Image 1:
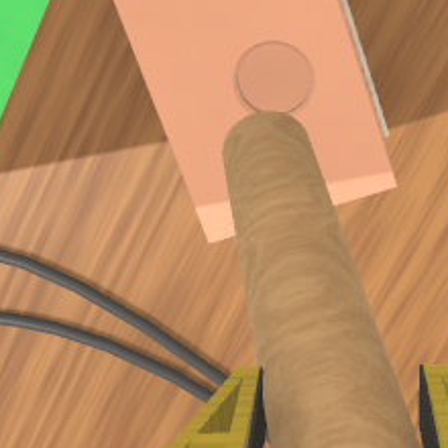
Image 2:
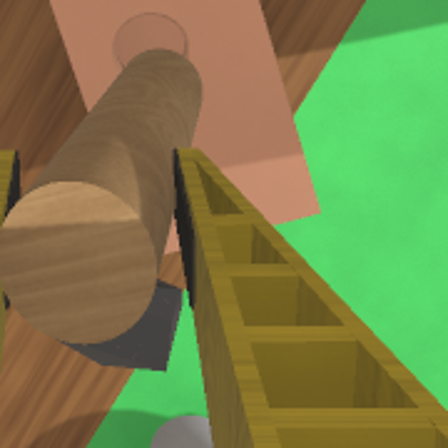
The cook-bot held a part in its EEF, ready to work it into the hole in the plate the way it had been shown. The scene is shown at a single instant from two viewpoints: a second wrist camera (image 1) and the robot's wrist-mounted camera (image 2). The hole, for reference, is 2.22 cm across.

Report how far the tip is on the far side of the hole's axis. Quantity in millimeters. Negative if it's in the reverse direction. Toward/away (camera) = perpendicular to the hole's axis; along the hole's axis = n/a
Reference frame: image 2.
-6.7
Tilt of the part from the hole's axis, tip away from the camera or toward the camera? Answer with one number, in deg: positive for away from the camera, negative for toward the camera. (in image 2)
13
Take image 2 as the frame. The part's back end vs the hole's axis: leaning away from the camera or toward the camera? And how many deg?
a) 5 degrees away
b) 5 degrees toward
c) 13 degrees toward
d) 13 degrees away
c
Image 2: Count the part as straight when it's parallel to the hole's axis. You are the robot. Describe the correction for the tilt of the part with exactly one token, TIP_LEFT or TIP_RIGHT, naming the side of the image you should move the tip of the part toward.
TIP_LEFT
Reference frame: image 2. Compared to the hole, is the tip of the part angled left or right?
Right.
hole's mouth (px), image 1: (274, 81)
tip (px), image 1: (266, 150)
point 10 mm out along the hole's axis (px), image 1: (272, 89)
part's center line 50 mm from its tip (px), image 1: (298, 271)
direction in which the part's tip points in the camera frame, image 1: [-0.16, -0.47, 0.87]
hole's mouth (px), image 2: (150, 49)
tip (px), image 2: (160, 90)
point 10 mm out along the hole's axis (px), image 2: (152, 61)
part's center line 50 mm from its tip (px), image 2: (135, 141)
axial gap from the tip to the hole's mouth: 47.3 mm
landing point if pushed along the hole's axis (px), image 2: (149, 29)
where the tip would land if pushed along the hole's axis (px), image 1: (275, 103)
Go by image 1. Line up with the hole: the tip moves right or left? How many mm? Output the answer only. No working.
left, 0.5 mm
